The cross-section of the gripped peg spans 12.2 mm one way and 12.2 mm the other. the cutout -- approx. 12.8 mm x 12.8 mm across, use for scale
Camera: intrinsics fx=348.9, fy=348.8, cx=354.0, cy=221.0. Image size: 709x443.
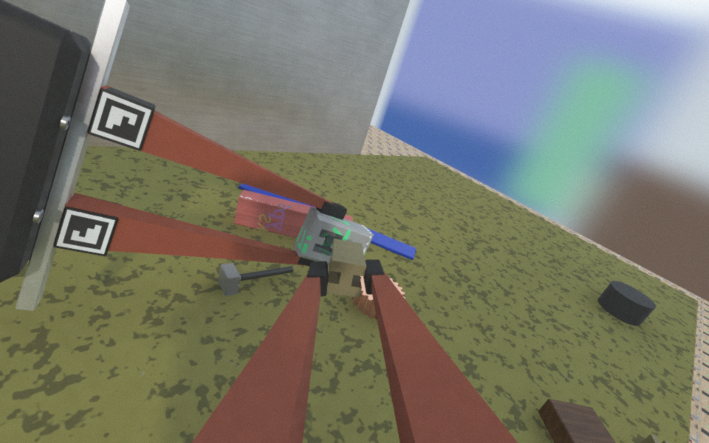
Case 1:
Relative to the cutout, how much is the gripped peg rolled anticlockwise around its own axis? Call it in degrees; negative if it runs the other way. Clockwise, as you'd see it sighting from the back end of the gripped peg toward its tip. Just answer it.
13
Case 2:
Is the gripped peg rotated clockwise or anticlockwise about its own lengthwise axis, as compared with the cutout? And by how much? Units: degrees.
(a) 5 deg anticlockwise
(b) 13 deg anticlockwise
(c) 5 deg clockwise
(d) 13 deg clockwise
b
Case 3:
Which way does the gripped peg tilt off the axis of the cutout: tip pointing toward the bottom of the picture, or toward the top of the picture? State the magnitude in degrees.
down, 7 deg
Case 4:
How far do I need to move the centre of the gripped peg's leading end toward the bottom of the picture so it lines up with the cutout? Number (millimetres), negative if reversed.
6.4
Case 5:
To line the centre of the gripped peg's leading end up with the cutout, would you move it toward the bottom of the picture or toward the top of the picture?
down
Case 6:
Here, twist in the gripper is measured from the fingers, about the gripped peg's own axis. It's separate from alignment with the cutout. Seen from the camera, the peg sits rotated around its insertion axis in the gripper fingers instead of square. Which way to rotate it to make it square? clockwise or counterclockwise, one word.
counterclockwise
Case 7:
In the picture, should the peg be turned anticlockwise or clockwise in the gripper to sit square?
anticlockwise
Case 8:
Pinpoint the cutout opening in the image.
[328, 243]
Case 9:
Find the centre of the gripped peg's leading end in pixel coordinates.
[345, 254]
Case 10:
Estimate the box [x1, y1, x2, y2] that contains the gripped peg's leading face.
[329, 238, 361, 269]
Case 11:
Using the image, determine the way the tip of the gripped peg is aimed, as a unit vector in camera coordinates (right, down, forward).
[-0.04, -0.21, 0.98]
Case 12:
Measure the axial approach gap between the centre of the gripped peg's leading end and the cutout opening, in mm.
28.6 mm
